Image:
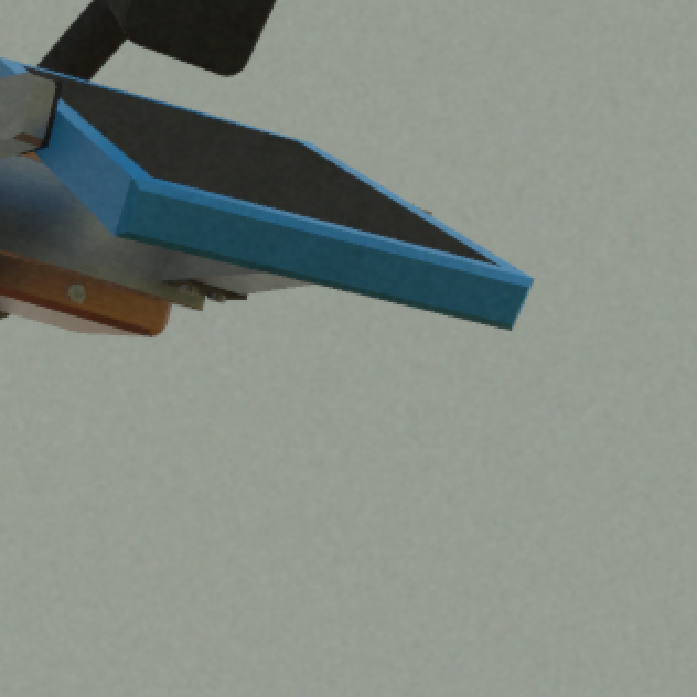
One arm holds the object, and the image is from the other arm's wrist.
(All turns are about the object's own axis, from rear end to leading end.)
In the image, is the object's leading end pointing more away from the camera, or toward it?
Toward

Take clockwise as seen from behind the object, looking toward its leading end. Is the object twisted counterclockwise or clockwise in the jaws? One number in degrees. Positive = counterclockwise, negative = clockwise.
-3.5
